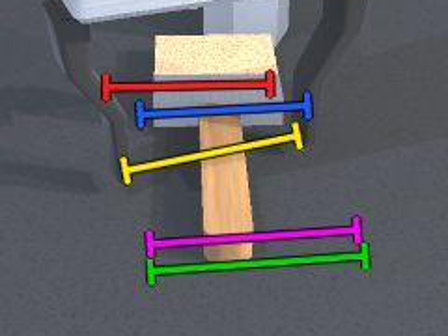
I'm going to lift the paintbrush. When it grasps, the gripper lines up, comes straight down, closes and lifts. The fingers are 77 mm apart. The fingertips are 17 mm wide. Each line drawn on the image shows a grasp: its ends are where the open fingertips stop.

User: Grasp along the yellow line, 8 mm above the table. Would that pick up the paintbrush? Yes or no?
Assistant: Yes
